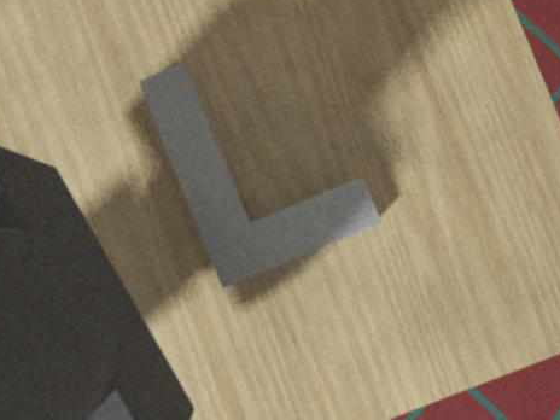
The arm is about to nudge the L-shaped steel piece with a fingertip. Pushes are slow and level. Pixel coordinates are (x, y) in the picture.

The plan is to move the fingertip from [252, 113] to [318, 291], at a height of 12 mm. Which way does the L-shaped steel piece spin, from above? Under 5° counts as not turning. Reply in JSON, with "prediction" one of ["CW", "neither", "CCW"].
{"prediction": "CW"}
